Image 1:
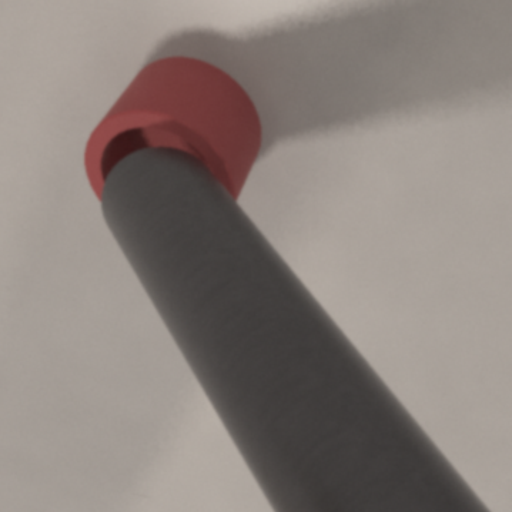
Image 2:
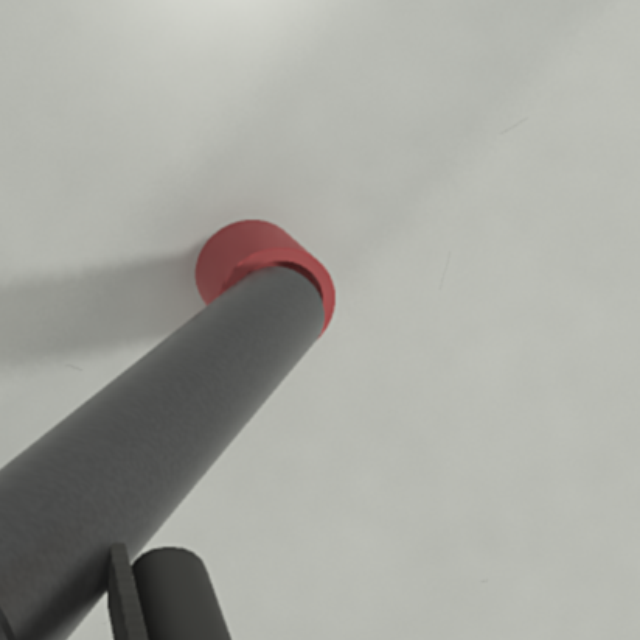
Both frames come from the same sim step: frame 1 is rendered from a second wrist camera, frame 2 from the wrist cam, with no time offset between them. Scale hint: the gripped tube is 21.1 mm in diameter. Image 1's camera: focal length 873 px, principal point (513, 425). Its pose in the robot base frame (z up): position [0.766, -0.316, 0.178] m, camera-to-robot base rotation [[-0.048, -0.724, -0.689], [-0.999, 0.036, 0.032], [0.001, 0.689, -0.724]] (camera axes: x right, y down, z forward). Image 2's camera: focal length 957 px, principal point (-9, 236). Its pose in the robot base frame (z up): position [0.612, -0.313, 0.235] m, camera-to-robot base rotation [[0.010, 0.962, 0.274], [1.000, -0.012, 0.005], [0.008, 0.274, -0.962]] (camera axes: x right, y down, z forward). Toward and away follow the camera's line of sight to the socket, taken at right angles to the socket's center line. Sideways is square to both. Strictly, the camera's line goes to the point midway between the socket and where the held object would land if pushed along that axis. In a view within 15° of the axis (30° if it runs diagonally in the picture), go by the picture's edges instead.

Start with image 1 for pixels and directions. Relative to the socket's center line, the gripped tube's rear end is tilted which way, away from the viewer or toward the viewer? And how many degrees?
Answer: Toward, 22 degrees
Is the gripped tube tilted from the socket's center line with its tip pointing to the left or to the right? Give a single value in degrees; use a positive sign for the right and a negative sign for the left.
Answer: -25
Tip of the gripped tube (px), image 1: (162, 202)
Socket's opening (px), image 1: (160, 181)
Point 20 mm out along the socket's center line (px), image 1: (126, 238)
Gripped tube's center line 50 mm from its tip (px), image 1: (261, 344)
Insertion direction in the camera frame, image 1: [0.00, -0.69, 0.72]
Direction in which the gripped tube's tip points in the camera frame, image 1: [-0.54, -0.58, 0.61]
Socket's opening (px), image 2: (277, 304)
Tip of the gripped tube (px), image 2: (276, 311)
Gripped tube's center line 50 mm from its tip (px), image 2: (197, 388)
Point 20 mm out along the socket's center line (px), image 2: (305, 336)
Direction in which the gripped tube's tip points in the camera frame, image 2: [0.53, -0.21, 0.82]
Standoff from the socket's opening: 6.7 mm
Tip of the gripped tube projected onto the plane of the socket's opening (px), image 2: (267, 301)
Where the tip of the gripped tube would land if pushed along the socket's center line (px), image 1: (172, 184)
